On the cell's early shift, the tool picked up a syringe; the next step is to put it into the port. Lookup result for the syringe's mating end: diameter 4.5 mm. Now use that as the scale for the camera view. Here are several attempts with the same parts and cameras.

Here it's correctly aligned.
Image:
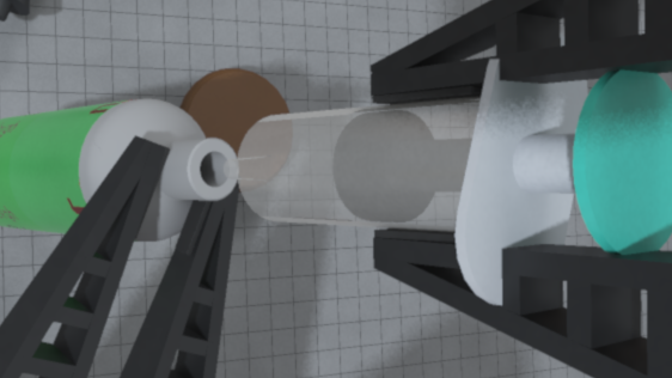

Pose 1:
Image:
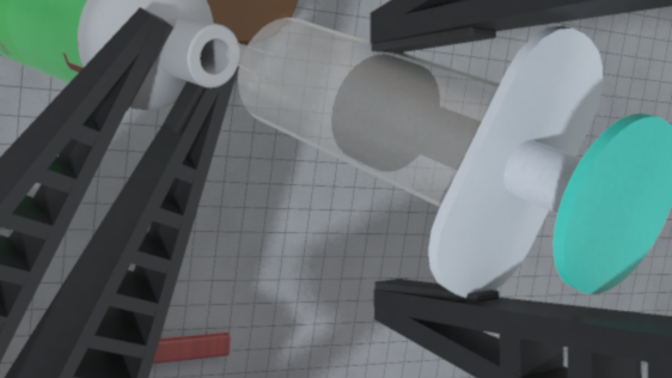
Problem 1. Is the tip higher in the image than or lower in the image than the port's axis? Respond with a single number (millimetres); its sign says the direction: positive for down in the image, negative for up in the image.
-2

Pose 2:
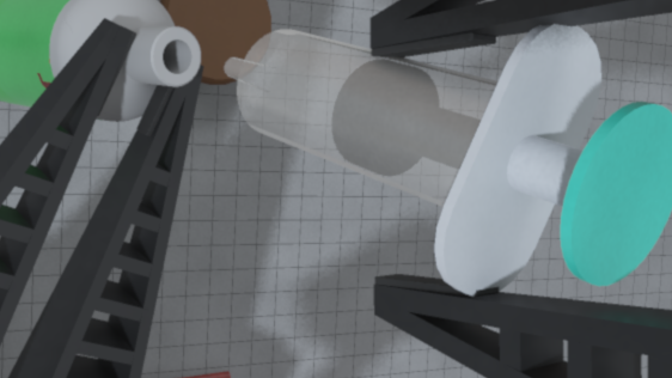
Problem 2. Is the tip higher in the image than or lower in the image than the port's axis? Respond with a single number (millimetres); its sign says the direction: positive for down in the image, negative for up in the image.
1
